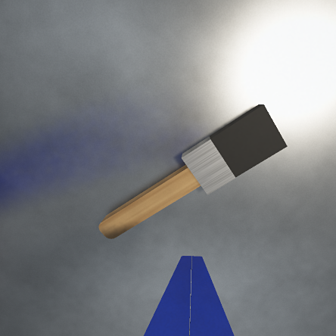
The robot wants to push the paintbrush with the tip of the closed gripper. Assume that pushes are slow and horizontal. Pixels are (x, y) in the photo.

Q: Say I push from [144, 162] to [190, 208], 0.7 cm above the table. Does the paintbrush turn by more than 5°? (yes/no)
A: yes
